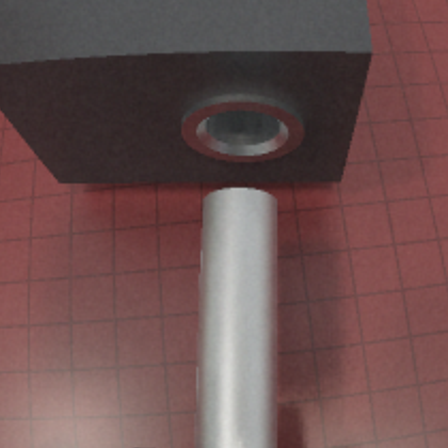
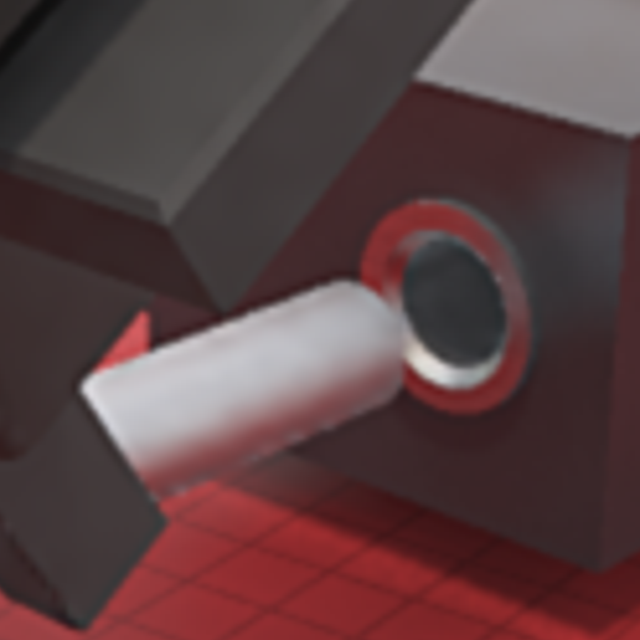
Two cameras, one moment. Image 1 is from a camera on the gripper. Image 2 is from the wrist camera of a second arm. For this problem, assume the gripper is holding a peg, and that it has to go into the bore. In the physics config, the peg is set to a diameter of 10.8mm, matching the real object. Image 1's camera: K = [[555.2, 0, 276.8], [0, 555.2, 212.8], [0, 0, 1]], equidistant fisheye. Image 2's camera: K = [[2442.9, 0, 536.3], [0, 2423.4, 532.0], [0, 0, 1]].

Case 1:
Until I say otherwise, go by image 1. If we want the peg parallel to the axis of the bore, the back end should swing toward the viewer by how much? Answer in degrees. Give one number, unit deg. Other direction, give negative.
0
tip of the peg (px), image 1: [240, 202]
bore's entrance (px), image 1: [242, 134]
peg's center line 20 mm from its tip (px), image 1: [237, 341]
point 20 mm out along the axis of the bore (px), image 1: [239, 260]
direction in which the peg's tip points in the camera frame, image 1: [0.00, -0.93, 0.36]
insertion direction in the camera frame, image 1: [0.00, -0.93, 0.36]
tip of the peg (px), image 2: [356, 344]
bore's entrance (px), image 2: [443, 308]
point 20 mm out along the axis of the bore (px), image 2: [284, 374]
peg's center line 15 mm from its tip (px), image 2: [229, 396]
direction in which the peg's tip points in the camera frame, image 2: [0.61, -0.33, 0.72]
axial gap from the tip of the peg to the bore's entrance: 11.3 mm
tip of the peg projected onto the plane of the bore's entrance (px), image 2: [443, 309]
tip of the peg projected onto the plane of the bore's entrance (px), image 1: [242, 134]
